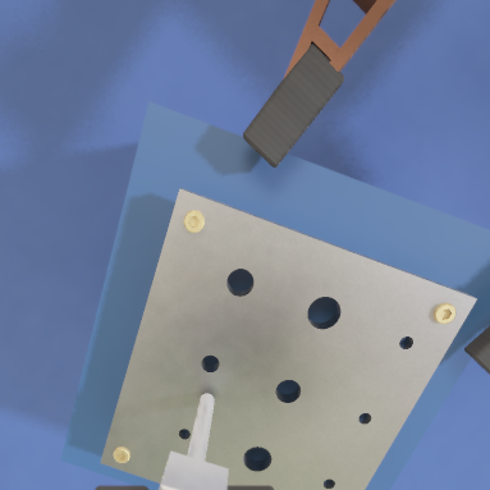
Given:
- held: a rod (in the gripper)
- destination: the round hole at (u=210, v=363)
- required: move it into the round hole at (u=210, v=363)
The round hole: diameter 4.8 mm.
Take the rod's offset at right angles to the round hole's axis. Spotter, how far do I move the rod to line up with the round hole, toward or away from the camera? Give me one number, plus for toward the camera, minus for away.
+9.6 mm

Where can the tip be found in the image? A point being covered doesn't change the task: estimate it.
(207, 400)

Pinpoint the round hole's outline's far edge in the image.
(208, 372)

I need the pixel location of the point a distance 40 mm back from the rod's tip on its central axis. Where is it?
(193, 473)

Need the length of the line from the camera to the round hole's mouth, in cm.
14.4 cm

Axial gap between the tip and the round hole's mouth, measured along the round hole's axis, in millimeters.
2.0 mm

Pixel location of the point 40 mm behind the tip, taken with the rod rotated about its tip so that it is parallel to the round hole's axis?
(193, 473)

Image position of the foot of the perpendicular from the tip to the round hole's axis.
(209, 366)

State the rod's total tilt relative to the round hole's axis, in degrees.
0°

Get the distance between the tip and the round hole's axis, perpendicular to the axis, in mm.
9.6 mm
